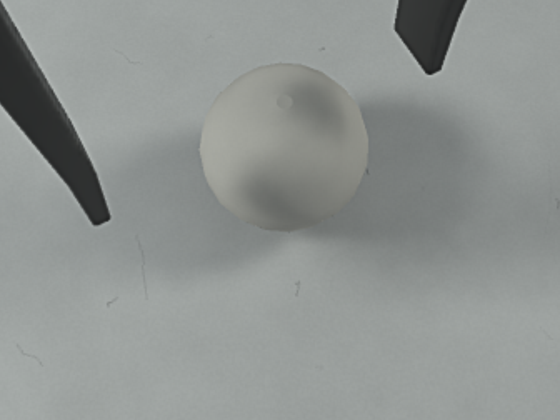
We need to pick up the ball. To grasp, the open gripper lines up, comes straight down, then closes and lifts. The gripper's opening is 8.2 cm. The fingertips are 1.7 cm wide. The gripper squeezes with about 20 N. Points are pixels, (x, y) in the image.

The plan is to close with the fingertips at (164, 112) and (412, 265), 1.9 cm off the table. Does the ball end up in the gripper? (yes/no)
yes
